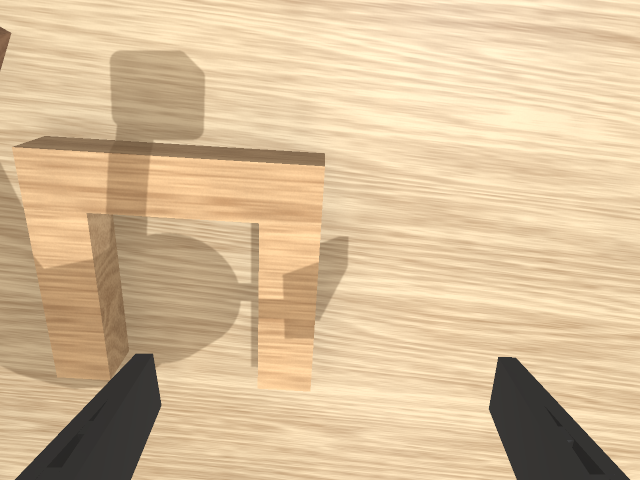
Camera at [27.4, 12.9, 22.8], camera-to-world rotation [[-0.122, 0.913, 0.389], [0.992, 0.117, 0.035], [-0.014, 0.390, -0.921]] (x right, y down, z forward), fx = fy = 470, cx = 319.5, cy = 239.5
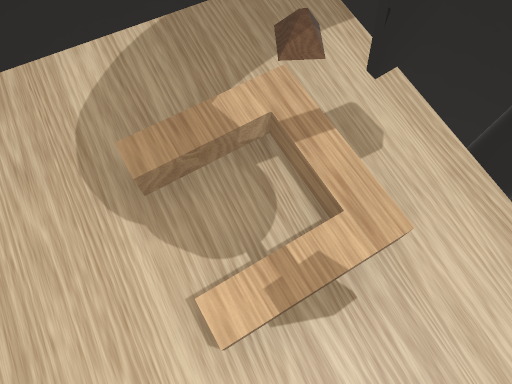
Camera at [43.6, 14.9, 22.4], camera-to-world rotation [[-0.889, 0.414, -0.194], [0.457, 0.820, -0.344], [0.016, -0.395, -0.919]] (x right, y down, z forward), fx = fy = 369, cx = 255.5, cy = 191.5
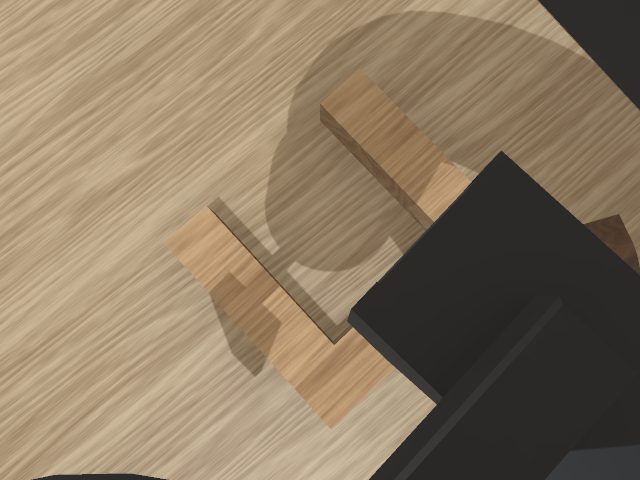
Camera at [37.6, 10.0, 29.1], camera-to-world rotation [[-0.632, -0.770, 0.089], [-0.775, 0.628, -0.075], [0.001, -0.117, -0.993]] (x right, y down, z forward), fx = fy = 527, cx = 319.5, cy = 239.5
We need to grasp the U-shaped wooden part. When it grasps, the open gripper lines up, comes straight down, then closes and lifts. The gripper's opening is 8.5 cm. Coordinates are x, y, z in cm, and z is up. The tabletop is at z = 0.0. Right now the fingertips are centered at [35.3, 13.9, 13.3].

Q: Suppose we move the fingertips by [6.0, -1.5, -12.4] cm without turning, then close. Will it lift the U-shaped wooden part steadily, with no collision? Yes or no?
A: Yes

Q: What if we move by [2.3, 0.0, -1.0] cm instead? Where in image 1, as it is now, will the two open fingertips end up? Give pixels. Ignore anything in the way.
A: [169, 420] and [461, 423]

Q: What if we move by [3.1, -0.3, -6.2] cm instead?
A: [201, 339] and [414, 341]

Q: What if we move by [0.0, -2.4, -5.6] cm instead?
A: [143, 270] and [378, 272]

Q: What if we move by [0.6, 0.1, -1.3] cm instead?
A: [178, 366] and [477, 369]

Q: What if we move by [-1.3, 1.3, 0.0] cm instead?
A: [212, 342] and [562, 346]

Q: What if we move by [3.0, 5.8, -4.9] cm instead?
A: [354, 373] and [580, 376]
